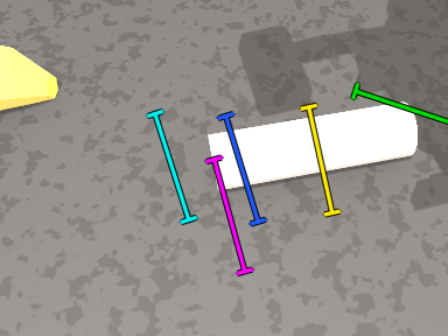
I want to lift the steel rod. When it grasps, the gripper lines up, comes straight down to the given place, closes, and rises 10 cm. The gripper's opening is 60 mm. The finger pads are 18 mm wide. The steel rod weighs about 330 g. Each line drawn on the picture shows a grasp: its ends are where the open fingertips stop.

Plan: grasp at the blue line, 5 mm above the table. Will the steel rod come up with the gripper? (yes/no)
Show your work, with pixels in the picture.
Open fingertips: (225, 116) and (258, 221)
Way in: clear.
The fingers overlap it by 20 mm from their tips.
Width at the pads: 25 mm
Once gripped, the pads press on it head-on.
Weight: about 330 g
Center of mass: (311, 145), 32 mm horizontally from the middle of where it's gripped
The pads can hold that.
Answer: yes
